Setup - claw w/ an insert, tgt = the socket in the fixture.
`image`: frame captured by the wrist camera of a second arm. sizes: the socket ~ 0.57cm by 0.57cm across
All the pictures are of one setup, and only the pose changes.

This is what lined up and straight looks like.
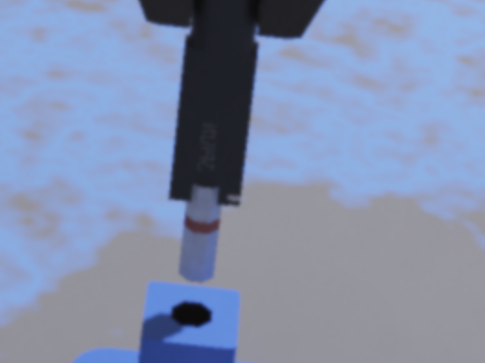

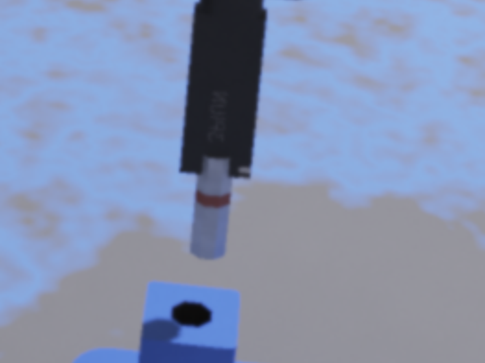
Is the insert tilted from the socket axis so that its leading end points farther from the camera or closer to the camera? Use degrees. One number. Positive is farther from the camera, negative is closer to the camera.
-5
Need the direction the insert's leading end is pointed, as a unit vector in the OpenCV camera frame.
[-0.09, 0.96, 0.28]

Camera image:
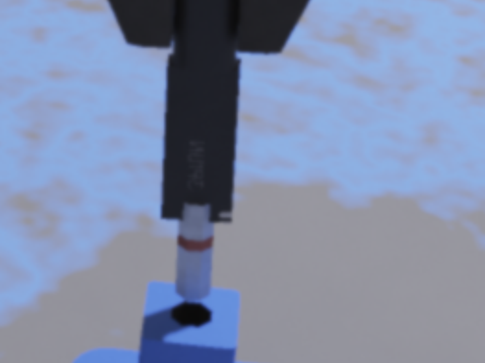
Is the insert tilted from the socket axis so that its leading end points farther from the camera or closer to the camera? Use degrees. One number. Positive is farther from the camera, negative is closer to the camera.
-1
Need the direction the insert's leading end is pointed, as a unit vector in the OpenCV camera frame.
[-0.05, 0.93, 0.35]

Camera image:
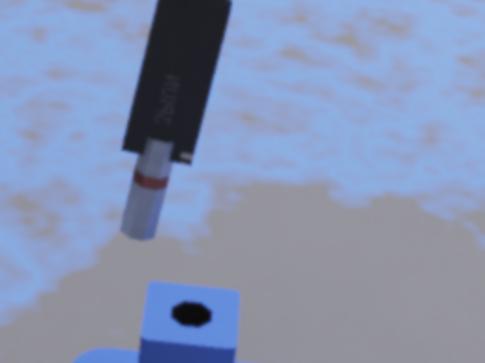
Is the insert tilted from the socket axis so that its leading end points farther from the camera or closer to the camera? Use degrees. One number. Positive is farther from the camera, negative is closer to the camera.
-5
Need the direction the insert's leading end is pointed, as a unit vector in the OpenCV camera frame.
[-0.23, 0.93, 0.28]

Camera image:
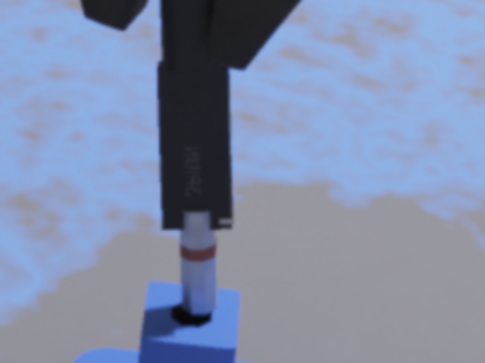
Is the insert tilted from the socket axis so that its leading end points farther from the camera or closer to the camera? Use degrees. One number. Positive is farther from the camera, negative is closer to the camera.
-7
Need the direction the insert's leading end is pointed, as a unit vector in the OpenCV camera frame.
[0.02, 0.97, 0.24]

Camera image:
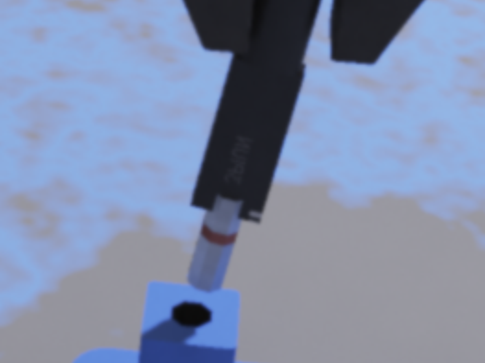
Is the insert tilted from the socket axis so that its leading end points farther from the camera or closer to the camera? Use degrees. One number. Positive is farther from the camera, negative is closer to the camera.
0
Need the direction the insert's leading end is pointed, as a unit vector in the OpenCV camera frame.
[-0.24, 0.90, 0.37]

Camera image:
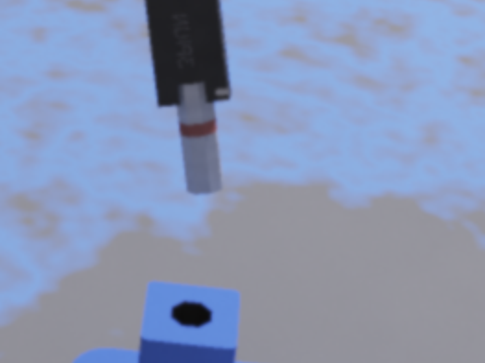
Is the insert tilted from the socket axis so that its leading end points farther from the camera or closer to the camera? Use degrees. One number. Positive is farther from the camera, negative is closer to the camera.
-14
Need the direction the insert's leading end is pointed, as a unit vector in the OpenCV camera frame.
[0.12, 0.99, 0.12]

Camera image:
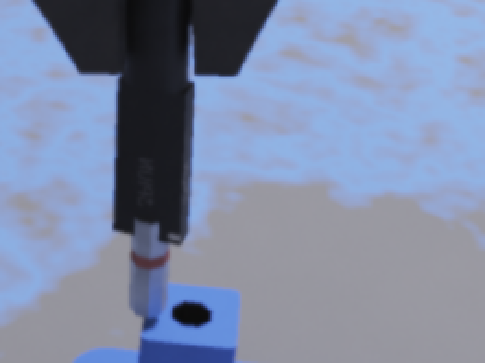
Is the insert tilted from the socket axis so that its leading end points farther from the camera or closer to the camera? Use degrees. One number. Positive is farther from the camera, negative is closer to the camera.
0
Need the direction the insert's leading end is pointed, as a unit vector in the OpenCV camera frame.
[-0.05, 0.93, 0.37]
